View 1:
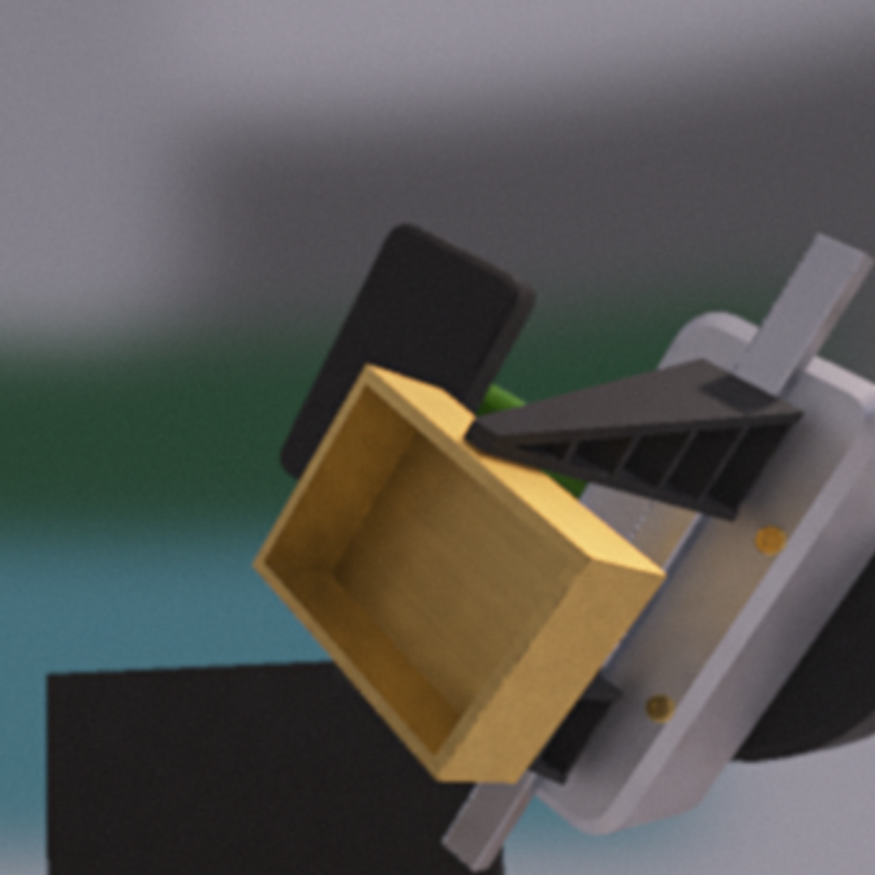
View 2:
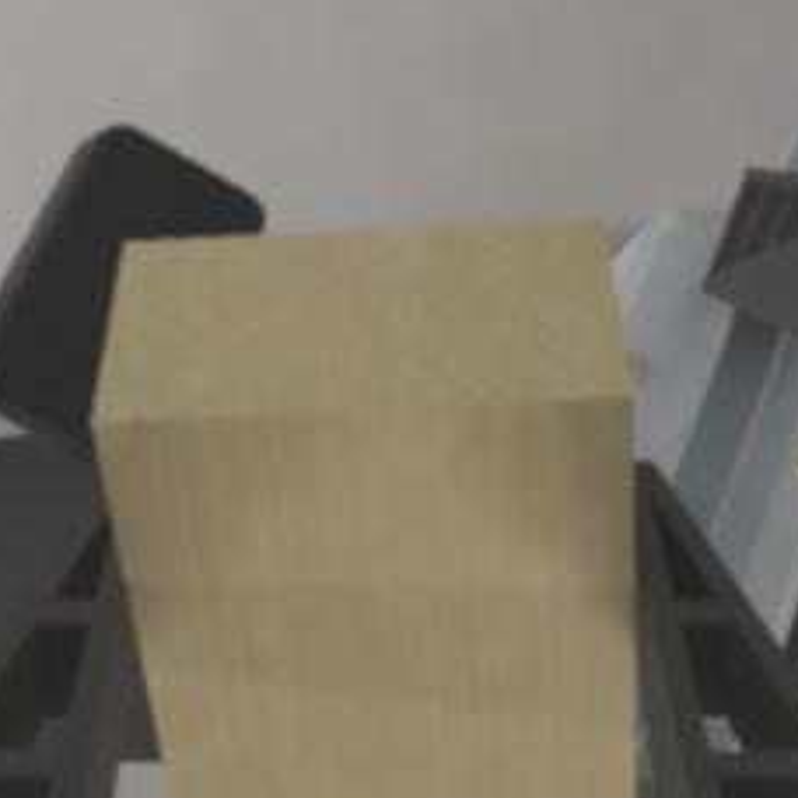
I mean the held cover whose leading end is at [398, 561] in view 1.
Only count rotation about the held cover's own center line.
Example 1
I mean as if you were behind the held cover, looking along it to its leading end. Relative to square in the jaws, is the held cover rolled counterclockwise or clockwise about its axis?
Counterclockwise

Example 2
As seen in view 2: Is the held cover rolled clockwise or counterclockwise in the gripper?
Counterclockwise

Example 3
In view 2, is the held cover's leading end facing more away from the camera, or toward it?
Away

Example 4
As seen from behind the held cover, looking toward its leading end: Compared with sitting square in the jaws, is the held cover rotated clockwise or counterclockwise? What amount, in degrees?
Counterclockwise, 4°

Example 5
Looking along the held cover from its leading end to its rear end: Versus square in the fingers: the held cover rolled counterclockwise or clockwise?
Clockwise
